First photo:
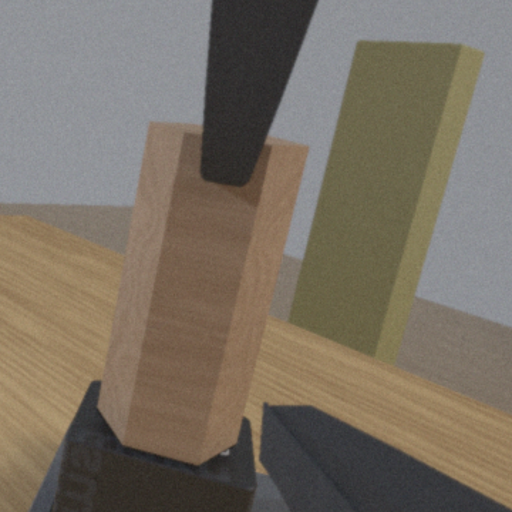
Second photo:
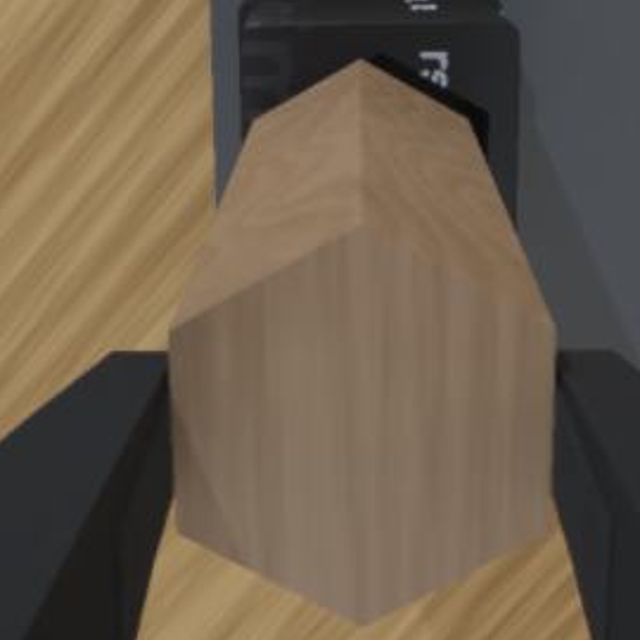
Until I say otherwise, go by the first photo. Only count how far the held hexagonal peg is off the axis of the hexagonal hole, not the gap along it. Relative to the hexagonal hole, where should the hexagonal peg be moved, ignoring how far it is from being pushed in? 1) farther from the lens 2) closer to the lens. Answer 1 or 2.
1
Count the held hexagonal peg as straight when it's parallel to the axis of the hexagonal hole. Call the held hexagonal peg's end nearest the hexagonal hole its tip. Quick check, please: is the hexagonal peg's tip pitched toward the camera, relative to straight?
No
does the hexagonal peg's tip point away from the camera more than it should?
yes
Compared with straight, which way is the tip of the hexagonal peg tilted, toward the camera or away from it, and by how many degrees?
Away from the camera, 2.4°
